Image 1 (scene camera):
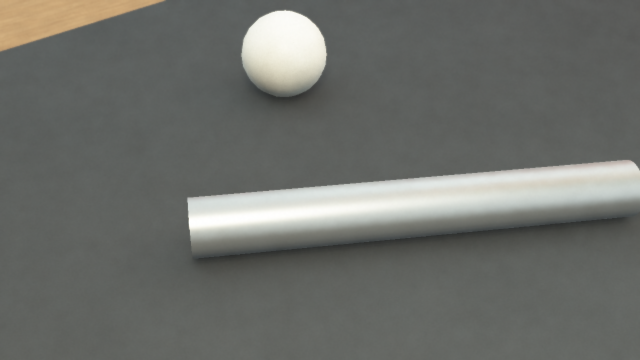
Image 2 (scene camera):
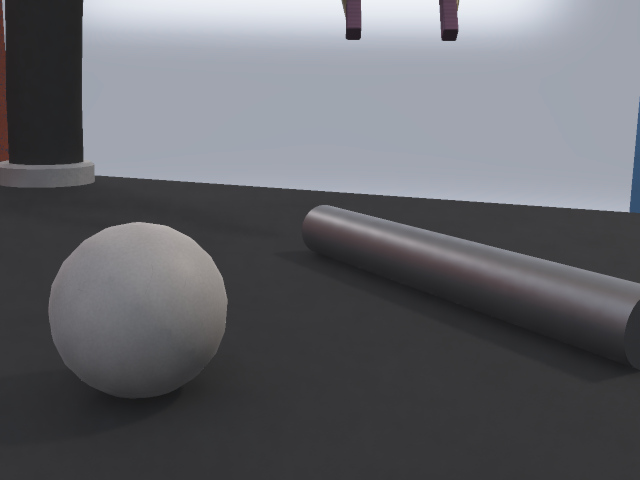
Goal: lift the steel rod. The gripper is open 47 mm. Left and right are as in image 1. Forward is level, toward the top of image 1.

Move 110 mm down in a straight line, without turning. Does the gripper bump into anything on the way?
No.
